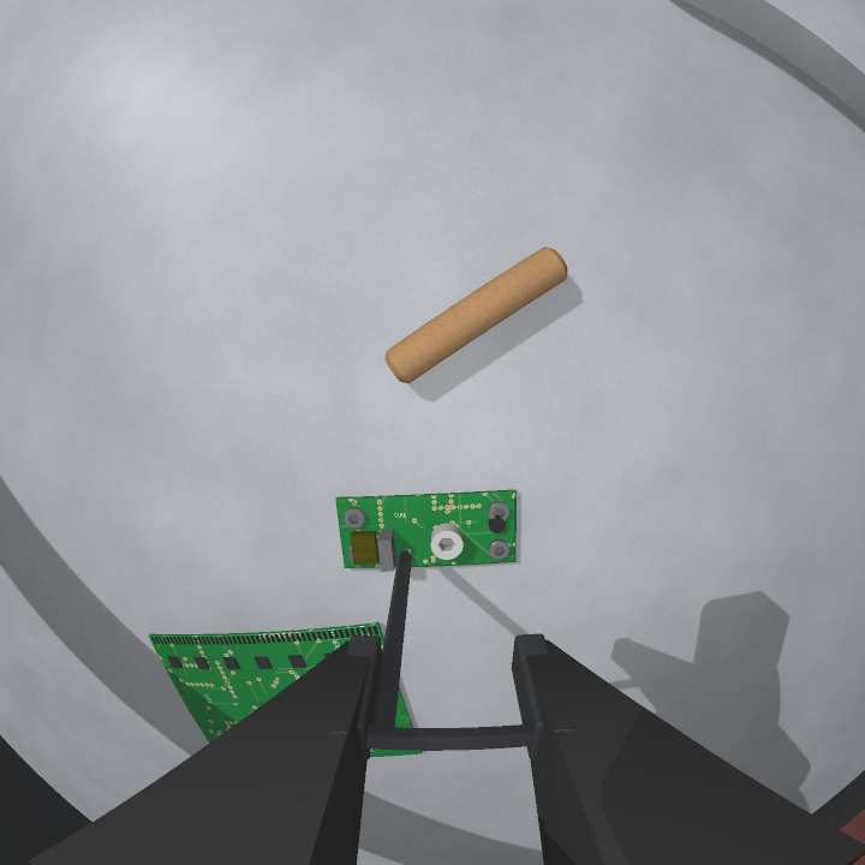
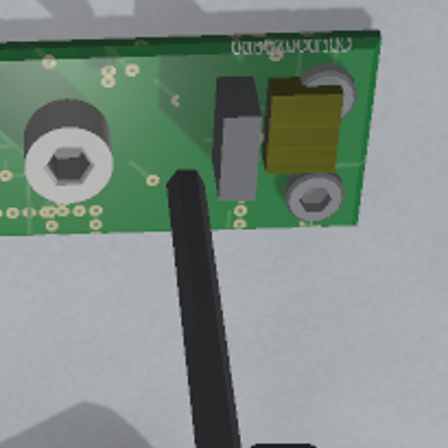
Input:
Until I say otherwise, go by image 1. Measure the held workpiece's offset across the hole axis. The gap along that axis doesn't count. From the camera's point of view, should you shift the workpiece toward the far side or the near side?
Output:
The near side

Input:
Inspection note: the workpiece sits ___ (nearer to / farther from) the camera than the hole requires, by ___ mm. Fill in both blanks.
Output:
Farther from, 2.0 mm

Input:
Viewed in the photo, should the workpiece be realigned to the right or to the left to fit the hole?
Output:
Right
